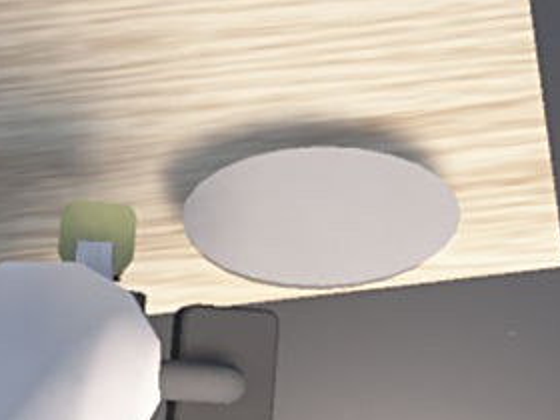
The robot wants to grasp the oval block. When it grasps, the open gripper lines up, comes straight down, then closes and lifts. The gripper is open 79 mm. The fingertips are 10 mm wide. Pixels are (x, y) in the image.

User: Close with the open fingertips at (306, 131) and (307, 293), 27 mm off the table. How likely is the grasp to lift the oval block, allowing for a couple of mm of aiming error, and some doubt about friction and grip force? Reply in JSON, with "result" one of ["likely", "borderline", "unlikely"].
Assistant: {"result": "likely"}
